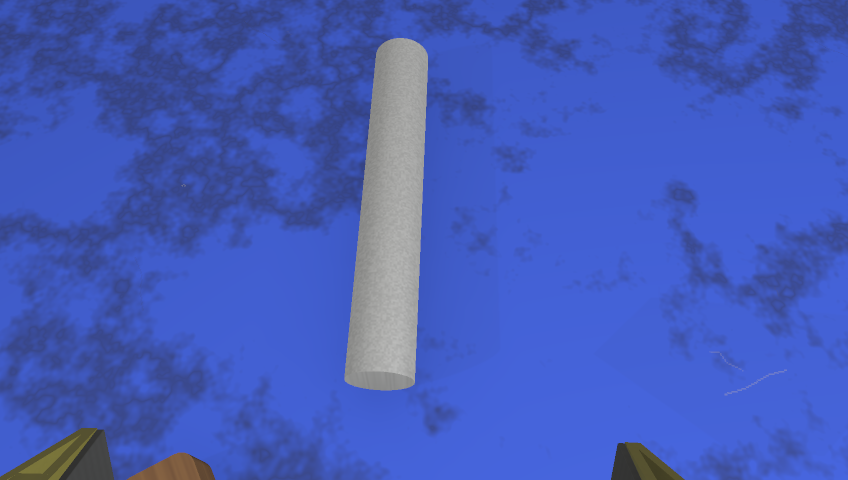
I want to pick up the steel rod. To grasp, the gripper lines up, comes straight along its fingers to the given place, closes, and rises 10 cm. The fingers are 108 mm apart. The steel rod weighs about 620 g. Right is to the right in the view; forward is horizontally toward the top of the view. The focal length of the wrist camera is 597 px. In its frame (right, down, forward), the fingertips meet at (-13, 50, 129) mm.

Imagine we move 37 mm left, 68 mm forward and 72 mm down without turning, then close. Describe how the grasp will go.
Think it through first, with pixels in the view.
Open fingertips: (140, 296) and (428, 305)
Their height above the table: 16 mm
Way in: clear.
The fingers overlap it by 25 mm from their tips.
Width at the pads: 25 mm
Once gripped, the pads press on it about 10° from head-on.
Weight: about 620 g
Center of mass: (392, 195)
That's more twist than the pads can resist.
Answer: It swings in the fingers, since they grip too far from its center of mass.
